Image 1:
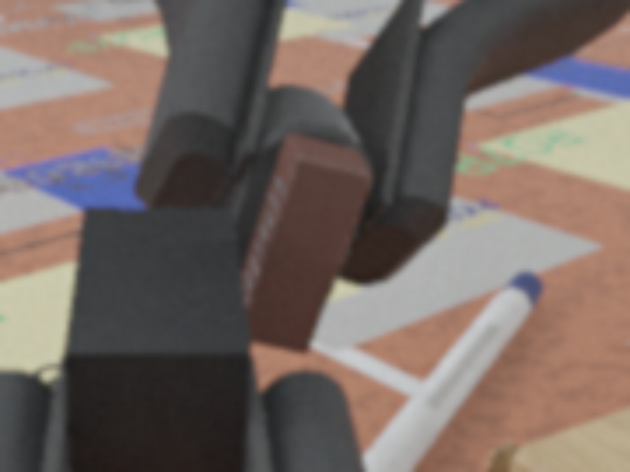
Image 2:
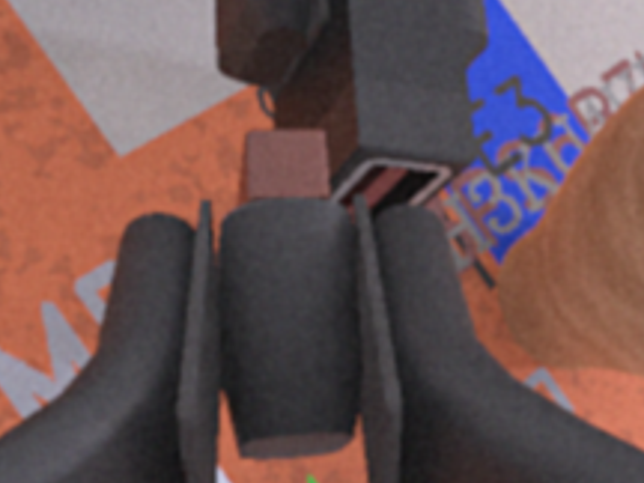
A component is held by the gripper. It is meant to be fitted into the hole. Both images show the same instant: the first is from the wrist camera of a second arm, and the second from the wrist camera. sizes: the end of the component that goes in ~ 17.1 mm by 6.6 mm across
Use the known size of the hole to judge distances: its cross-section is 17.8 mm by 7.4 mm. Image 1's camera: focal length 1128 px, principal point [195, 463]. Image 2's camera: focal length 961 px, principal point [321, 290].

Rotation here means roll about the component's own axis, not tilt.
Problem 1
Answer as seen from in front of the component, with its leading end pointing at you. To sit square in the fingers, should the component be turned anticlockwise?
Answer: No
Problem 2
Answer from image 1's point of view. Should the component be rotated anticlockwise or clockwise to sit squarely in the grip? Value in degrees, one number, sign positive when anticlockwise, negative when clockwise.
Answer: -6
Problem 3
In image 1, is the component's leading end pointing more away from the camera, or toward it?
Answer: Toward
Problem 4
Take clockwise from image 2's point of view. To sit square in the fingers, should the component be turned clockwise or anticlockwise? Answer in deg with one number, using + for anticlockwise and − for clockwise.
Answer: 6
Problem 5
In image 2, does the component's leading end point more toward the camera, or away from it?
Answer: Away
